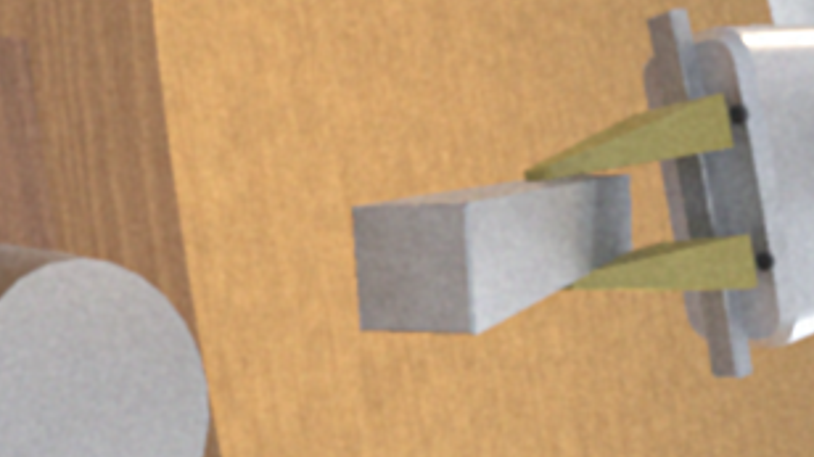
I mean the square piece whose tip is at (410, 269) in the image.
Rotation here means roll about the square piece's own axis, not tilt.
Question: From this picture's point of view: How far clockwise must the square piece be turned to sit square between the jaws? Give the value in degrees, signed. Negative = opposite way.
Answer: -9.2
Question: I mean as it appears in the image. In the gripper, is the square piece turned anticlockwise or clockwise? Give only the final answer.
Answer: clockwise
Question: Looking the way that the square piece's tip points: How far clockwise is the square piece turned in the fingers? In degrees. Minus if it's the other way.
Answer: -9.2
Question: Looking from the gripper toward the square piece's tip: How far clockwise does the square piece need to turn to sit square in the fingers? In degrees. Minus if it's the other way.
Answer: +9.2
